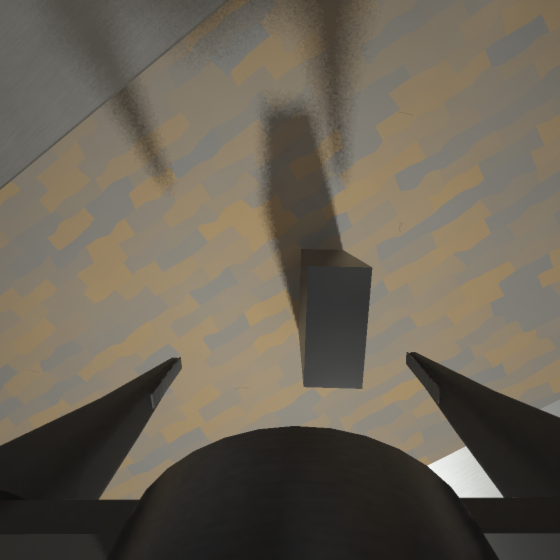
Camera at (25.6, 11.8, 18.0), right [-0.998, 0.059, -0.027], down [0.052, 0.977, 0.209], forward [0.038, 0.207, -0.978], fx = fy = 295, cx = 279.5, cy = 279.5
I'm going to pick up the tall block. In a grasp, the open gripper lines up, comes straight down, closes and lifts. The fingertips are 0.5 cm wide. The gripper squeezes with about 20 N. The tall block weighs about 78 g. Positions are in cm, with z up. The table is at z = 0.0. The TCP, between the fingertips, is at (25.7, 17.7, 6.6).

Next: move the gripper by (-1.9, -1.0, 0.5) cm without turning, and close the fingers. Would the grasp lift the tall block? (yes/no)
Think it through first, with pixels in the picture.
Open fingertips: (220, 343) and (461, 337)
Their height above the table: 7.1 cm
Way in: clear.
Between the pads: nothing. They close 0.7 cm short of it.
Answer: no
